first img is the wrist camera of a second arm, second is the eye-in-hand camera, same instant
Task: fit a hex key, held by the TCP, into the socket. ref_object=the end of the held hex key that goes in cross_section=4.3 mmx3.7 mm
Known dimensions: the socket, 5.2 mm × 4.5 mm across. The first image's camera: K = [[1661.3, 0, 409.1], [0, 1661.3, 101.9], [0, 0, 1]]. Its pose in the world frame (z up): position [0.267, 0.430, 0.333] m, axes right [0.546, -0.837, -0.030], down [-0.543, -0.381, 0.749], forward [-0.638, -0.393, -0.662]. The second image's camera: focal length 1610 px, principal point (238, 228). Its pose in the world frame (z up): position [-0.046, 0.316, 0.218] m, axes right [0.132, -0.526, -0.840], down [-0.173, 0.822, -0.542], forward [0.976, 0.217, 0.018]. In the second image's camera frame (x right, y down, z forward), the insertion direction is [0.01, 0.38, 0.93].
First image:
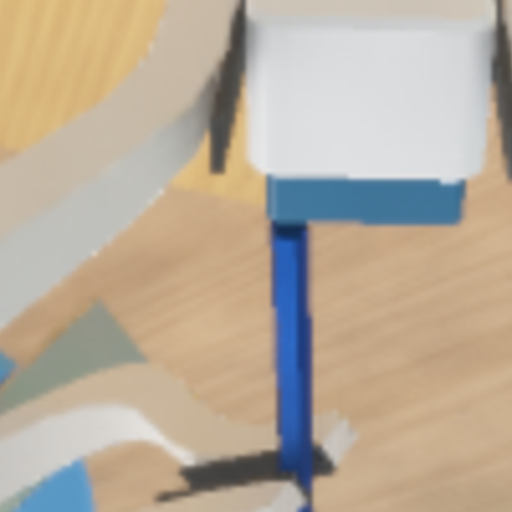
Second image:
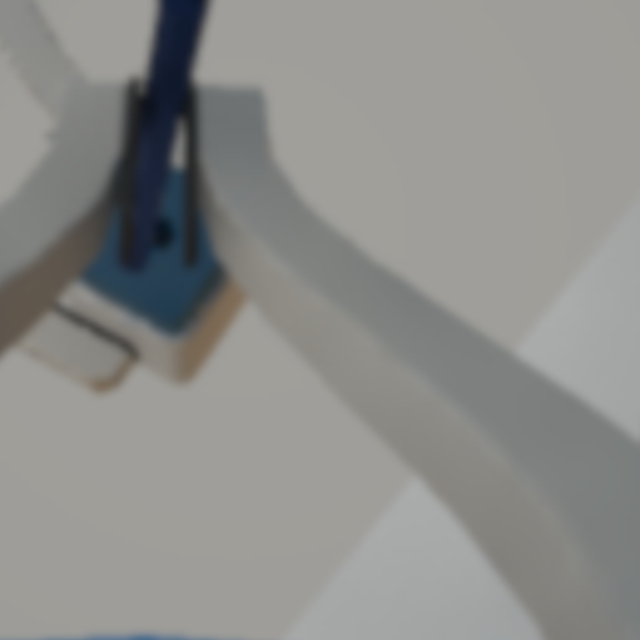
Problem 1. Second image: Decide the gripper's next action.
Tilt the hex key's tail end 6° to the left and 6° away from the viewer, pivoting on its tip. Twist it 11° clockwise, as seen from its tail end. Move the hex key 3.6 mm to the right and 7.1 mm away from the viewer. Then slide it straight in.
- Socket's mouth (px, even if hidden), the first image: (366, 163)
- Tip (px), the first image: (289, 225)
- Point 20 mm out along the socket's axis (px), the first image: (361, 310)
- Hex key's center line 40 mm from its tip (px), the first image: (295, 439)
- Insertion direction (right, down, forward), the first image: [0.04, -0.80, -0.60]
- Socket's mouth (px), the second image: (156, 232)
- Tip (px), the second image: (132, 259)
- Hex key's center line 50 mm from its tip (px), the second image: (163, 106)
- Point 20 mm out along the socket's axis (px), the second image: (147, 169)
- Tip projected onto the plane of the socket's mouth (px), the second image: (137, 287)
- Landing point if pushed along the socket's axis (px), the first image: (288, 147)
